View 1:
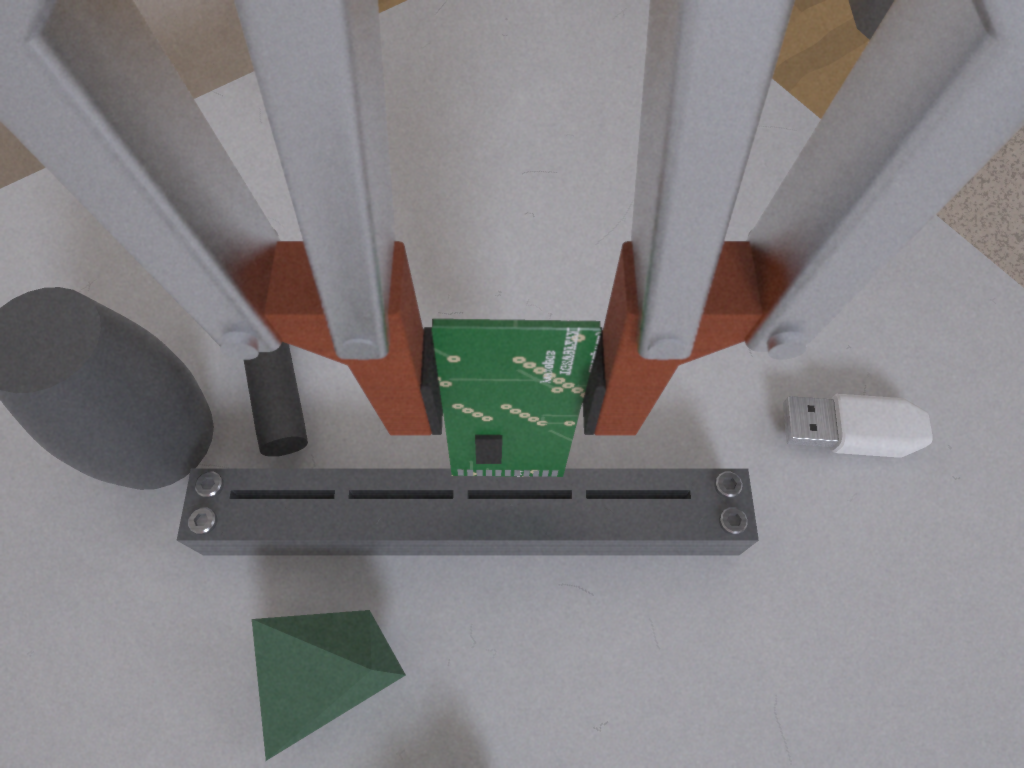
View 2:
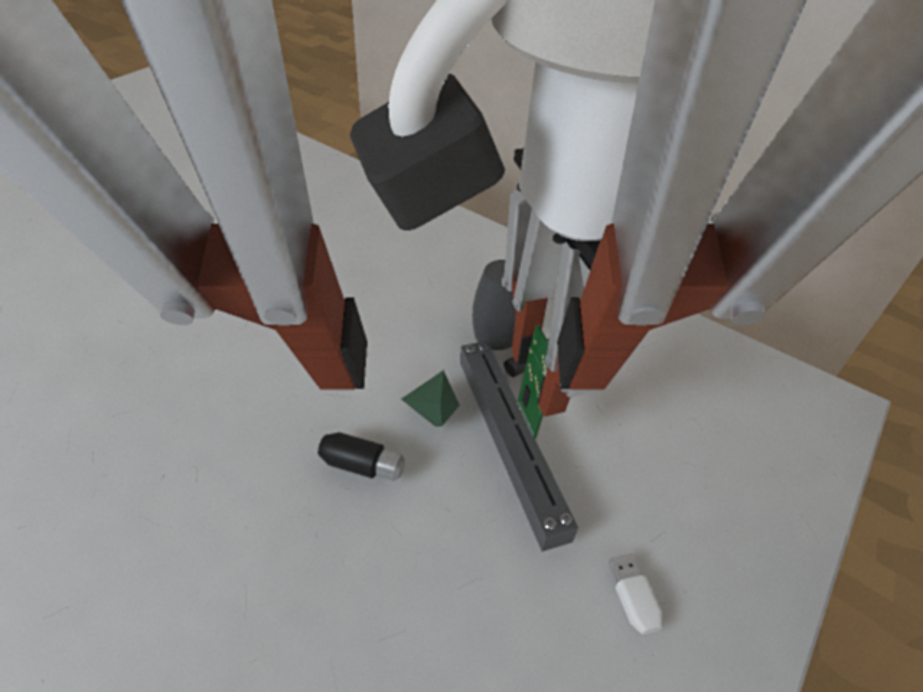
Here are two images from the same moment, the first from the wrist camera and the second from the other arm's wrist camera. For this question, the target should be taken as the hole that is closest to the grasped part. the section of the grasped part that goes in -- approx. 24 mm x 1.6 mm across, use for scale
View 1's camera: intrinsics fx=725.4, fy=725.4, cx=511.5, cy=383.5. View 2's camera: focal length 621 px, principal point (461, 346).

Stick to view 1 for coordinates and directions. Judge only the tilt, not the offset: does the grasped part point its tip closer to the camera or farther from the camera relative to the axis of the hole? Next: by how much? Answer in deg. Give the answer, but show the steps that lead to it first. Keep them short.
If it were straight, the grasped part would be seen about 18° from end-on
It's seen about 20° from end-on
Its upper end leans 20 - 18 = 2° farther from the camera, so its tip points closer to the camera
Final answer: 2° closer
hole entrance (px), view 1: (519, 494)
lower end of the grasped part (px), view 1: (507, 473)
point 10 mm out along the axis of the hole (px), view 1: (520, 481)
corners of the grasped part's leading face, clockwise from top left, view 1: (452, 469), (562, 470), (563, 477), (451, 476)
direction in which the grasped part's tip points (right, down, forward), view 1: [-0.03, 0.46, 0.89]
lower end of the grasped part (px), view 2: (526, 420)
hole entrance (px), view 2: (524, 441)
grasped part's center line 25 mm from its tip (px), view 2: (534, 391)
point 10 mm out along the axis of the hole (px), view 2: (526, 431)
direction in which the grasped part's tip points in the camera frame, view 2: [-0.09, 0.68, 0.73]
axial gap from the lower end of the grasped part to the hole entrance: 15.4 mm
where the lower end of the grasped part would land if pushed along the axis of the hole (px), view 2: (522, 437)
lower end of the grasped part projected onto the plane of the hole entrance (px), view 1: (507, 494)
